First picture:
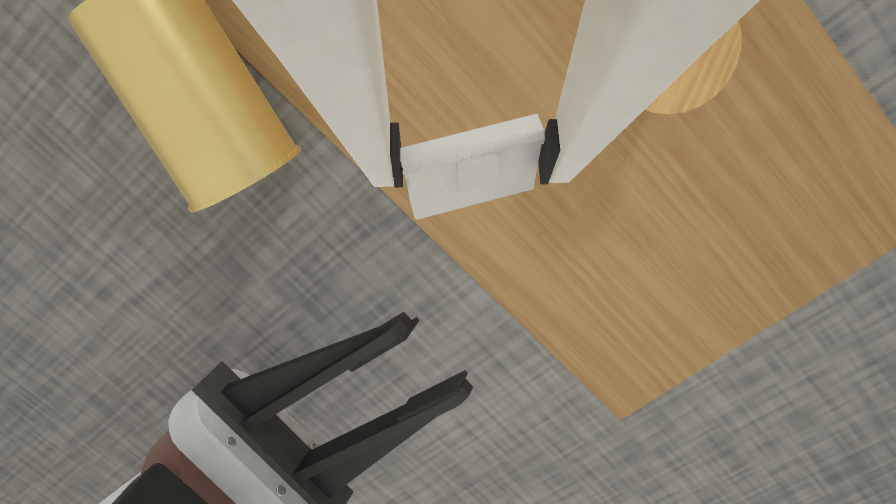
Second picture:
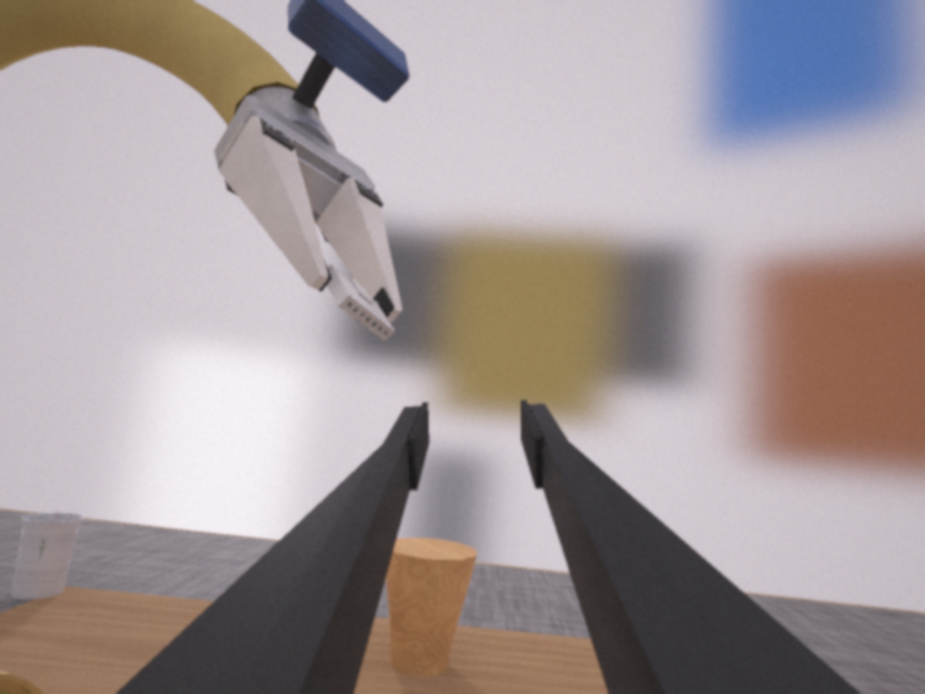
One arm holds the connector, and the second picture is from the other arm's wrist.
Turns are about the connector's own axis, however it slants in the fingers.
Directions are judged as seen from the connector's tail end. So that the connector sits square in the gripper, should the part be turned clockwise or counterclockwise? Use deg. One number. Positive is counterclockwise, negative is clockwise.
-14

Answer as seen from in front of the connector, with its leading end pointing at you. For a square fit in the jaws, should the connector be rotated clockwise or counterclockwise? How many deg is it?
counterclockwise, 14°

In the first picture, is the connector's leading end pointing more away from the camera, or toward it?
away

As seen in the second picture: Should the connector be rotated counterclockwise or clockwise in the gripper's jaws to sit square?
counterclockwise
